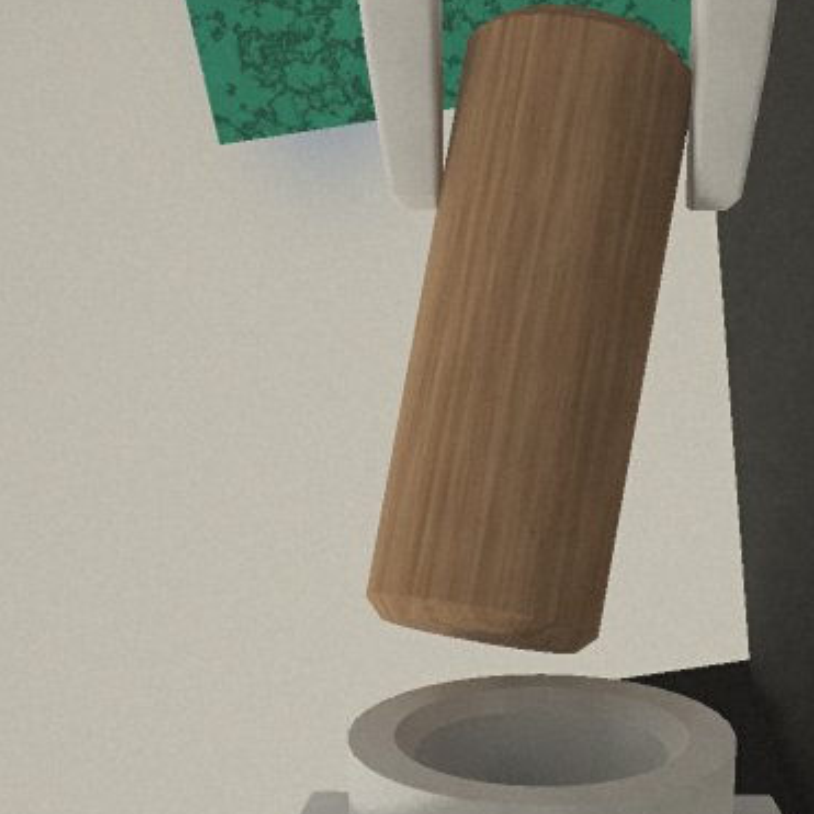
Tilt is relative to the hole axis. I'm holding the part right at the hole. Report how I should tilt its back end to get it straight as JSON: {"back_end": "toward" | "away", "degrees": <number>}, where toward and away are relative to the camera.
{"back_end": "toward", "degrees": 20.5}
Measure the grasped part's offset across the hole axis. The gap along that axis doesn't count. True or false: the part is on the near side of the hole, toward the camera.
False
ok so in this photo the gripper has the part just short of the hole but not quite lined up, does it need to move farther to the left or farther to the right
farther to the right
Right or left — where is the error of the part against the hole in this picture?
Left
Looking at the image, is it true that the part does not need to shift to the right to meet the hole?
No
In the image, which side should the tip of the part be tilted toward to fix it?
Right
